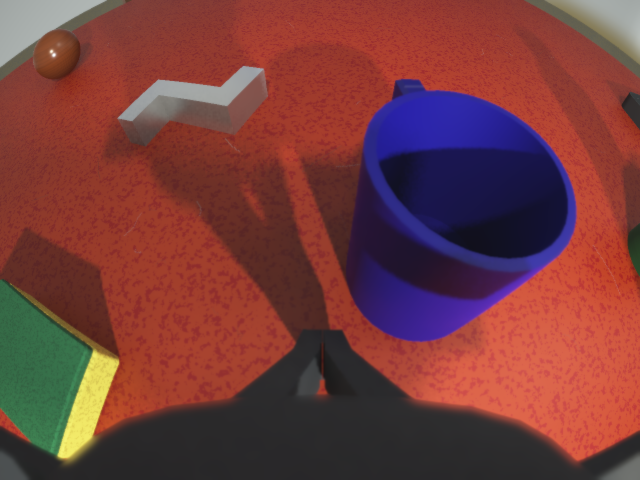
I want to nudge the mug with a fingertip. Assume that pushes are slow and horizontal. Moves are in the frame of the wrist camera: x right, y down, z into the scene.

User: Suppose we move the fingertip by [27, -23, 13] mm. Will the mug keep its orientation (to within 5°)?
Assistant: Yes

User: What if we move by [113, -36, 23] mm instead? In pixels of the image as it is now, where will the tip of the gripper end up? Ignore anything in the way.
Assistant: [528, 254]

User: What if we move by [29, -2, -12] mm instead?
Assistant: [398, 349]

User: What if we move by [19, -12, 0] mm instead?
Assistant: [369, 317]

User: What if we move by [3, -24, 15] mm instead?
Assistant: [329, 285]
